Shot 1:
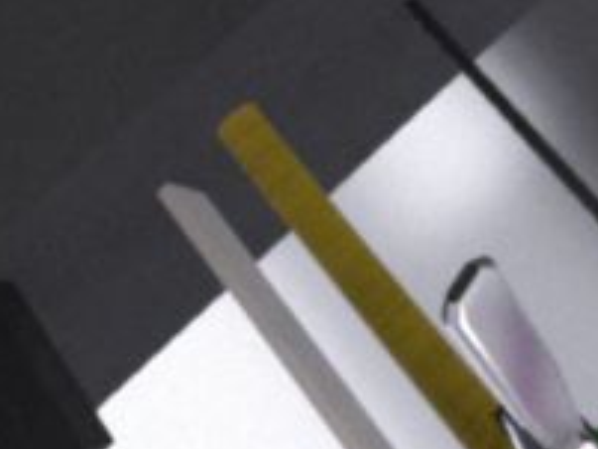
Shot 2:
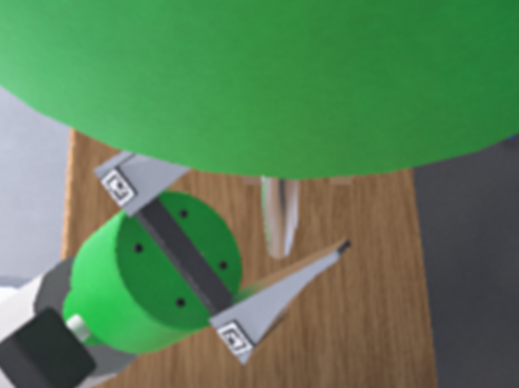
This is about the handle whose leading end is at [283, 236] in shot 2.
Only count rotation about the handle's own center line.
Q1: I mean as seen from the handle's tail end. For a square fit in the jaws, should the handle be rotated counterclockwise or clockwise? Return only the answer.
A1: Counterclockwise
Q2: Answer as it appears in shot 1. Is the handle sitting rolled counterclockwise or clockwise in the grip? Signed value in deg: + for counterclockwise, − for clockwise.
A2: 15
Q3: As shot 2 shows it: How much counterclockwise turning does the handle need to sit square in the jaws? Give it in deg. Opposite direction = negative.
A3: 15
